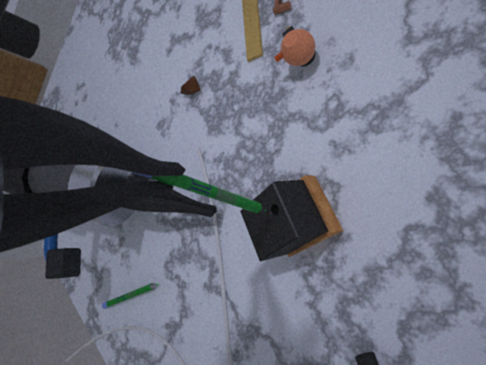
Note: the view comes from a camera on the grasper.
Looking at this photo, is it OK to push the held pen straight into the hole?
Not yet. Tilt the held pen's rear end 16 degrees toward the bottom of the picture and 14 degrees away from the viewer, pivoting on its leading end. Then guide it straight in.
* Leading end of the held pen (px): (265, 210)
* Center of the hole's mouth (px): (274, 209)
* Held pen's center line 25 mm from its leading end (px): (245, 203)
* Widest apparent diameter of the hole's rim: 12 px
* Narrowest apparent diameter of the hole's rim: 8 px
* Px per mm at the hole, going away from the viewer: 0.9
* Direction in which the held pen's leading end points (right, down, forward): [0.62, 0.26, 0.74]
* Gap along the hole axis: 8.9 mm
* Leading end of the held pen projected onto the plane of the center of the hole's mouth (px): (274, 209)
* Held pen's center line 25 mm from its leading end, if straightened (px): (239, 214)
